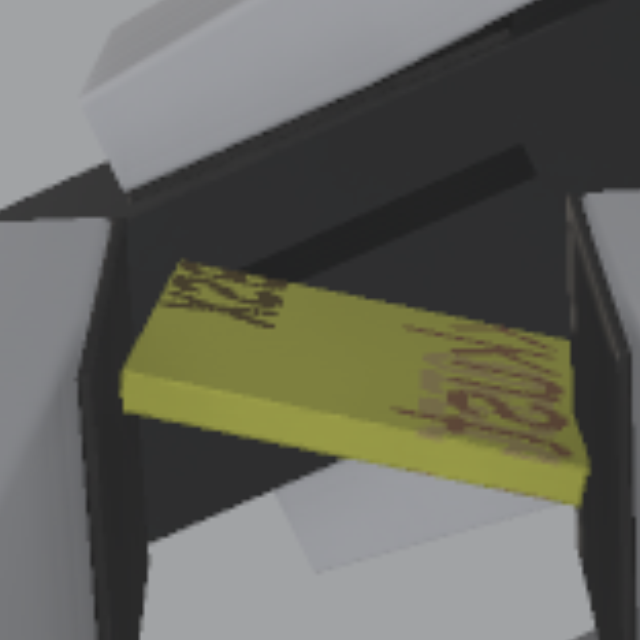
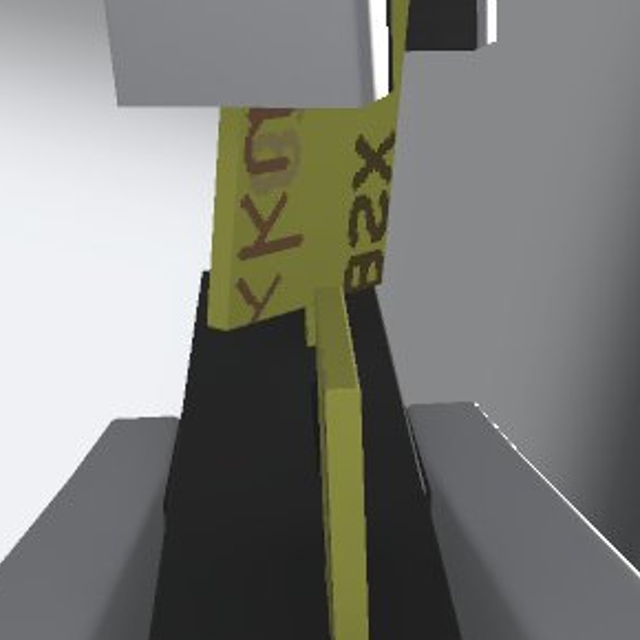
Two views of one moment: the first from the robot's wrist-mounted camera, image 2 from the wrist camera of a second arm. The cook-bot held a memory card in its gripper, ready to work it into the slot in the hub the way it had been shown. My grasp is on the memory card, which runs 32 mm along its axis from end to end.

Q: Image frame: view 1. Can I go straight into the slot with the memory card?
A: Not yet. Swing the memory card's back end 3° to the right and 6° further from the camera, pivoting on its leading end. Roll it 36° anticlockwise, as seen from its back end. Move the memory card 1 mm to the left and 2 mm nearer to the camera. Then push it straight in.
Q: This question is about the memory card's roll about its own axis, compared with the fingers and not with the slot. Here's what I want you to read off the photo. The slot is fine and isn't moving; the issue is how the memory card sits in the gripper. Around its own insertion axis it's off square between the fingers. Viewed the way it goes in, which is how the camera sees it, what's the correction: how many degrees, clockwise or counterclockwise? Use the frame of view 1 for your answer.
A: 14 degrees counterclockwise
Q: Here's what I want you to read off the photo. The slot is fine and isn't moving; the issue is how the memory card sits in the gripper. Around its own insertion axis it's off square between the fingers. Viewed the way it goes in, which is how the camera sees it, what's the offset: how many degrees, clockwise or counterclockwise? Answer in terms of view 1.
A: 14 degrees clockwise
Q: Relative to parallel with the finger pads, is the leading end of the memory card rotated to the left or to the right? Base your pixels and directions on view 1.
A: Right
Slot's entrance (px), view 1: (355, 237)
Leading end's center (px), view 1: (371, 316)
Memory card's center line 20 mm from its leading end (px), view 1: (359, 387)
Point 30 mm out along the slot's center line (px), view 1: (364, 387)
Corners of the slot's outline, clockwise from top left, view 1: (175, 297), (522, 142), (537, 176), (192, 330)
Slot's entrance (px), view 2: (326, 423)
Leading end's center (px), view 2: (299, 304)
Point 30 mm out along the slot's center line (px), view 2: (312, 89)
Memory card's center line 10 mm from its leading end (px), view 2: (308, 192)
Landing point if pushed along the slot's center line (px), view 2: (304, 424)
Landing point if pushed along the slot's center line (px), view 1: (367, 264)
